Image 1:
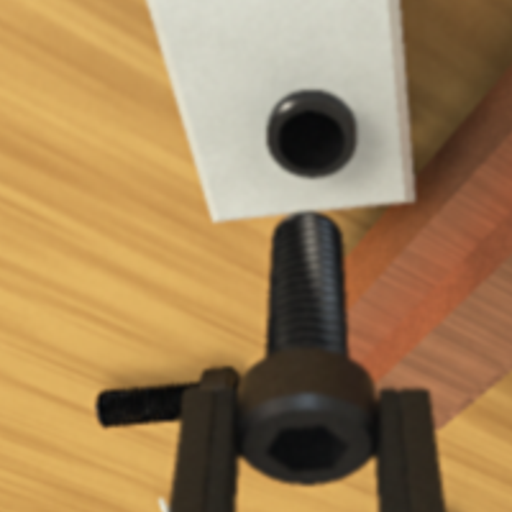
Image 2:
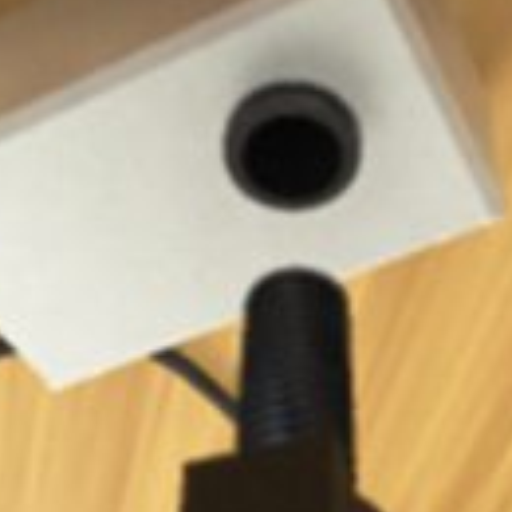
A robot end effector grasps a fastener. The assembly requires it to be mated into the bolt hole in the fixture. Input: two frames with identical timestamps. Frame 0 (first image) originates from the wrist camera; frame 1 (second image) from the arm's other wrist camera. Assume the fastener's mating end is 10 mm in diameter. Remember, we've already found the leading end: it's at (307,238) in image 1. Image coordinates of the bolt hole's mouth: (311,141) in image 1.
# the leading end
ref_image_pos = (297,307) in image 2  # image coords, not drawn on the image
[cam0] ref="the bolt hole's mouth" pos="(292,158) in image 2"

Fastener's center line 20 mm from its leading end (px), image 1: (307,344)
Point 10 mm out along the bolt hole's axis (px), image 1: (308,178)
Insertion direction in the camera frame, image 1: [0.05, -0.73, 0.69]
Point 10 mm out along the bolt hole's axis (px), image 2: (292,220)
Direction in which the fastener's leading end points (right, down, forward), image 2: [0.00, -0.73, 0.68]
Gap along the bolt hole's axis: 23 mm
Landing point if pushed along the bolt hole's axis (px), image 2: (296,153)
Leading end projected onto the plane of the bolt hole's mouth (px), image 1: (314,144)

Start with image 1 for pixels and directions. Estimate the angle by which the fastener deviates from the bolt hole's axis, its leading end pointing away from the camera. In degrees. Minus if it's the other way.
0

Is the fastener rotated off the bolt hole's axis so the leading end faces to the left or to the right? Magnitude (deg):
Left, 3°

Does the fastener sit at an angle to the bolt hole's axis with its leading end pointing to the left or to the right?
Left
